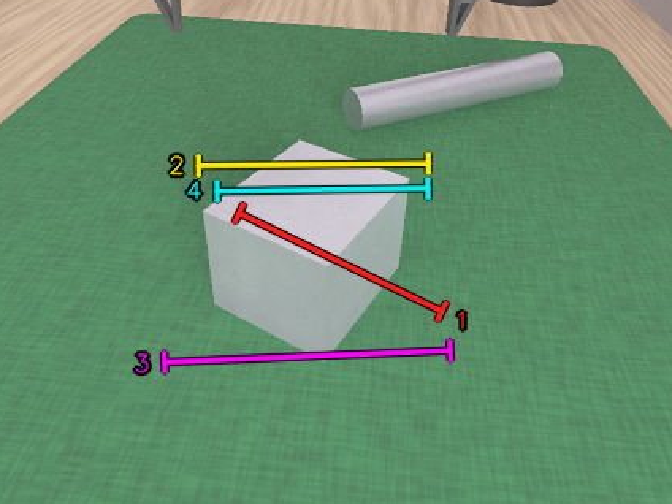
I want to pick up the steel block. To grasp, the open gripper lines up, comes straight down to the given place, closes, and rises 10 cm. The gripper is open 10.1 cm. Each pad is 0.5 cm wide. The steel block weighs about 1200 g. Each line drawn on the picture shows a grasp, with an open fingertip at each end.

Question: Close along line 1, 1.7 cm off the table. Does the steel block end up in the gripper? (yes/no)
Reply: yes
